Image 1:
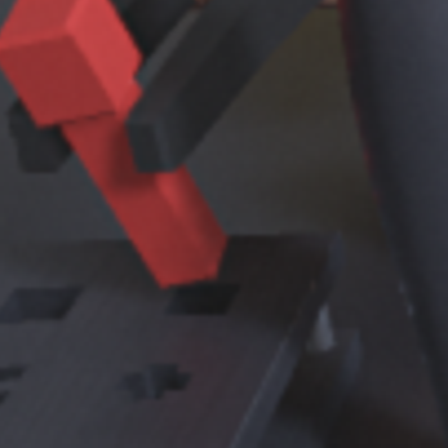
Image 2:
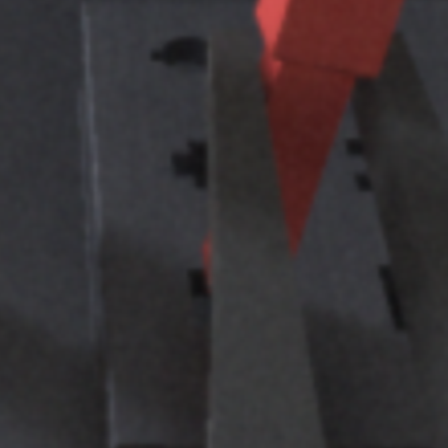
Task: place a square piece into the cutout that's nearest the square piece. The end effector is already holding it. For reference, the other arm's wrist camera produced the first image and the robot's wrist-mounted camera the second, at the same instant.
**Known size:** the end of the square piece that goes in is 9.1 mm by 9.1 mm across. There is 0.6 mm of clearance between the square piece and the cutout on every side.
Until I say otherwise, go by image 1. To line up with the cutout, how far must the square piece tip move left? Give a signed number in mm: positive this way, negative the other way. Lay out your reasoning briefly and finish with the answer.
Tip at [196, 265], cutout at [202, 299]
Gap along the axis ≈ 5.3 mm
Pushed straight in, it lands at [202, 294]
Its miss has a component of 1.4 px right
Scale that way ≈ 6.49 px/mm
Offset = 1.4 / 6.49 = 0.2 mm
Final answer: 0.2

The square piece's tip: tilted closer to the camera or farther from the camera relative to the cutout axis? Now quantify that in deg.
Farther, 9°

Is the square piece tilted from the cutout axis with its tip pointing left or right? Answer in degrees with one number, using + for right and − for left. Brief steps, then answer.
Tip at [196, 265]
30 mm back along its center line: [106, 117]
If it were straight, that would be at [158, 88]
The difference has a component of 56.5 px left
At about 6.92 px/mm, that's 56.5 / 6.92 = 8.2 mm
Its top leans asin(8.2 / 30) = 16° that way, so its tip points right
Final answer: 16
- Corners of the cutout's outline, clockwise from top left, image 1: [179, 285], [243, 283], [225, 314], [160, 316]
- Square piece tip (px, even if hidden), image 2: [238, 280]
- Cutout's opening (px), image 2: [229, 297]
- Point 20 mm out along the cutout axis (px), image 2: [245, 191]
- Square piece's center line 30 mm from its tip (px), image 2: [303, 79]
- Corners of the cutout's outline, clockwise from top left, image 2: [187, 268], [262, 268], [274, 328], [194, 328]
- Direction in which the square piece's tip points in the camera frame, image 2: [-0.19, 0.89, 0.41]
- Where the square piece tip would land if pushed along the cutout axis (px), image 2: [234, 307]

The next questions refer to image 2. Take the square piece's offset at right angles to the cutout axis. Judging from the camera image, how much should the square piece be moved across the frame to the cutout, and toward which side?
0.8 mm toward the left
